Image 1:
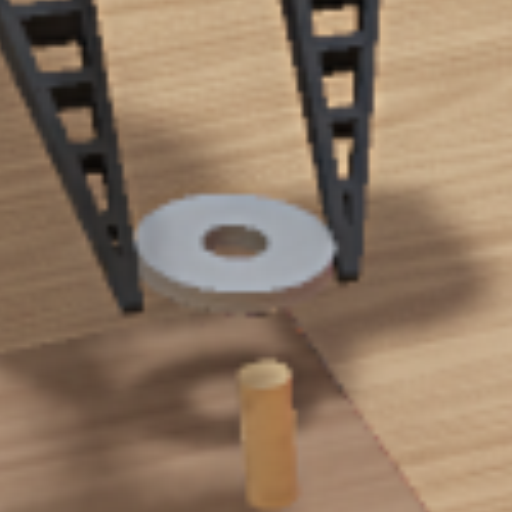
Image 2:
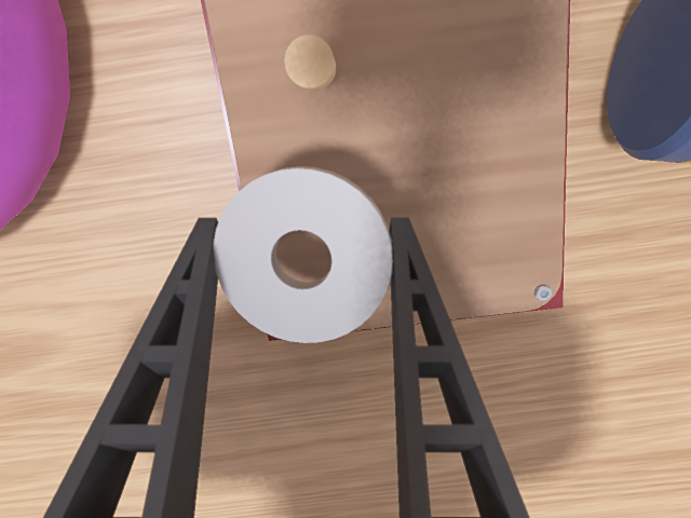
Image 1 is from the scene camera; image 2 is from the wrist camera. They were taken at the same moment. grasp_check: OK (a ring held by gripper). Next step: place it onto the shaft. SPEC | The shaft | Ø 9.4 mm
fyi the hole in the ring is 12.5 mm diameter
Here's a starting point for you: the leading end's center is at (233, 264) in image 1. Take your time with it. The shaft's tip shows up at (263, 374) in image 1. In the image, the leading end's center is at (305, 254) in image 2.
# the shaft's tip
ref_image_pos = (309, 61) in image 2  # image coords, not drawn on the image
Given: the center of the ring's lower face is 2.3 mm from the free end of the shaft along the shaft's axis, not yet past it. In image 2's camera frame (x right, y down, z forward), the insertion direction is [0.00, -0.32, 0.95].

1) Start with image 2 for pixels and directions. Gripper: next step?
Tilt the ring's tail end 6° right and 3° down in the image, pivoting on its leading end. Shift the ring 1.5 mm right and 37.6 mm up in the image. Then slide it straight on.
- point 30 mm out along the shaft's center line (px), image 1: (252, 222)
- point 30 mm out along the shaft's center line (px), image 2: (293, 47)
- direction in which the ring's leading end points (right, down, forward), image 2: [0.11, -0.27, 0.96]
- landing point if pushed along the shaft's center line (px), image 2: (306, 250)
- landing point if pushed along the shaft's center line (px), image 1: (234, 275)
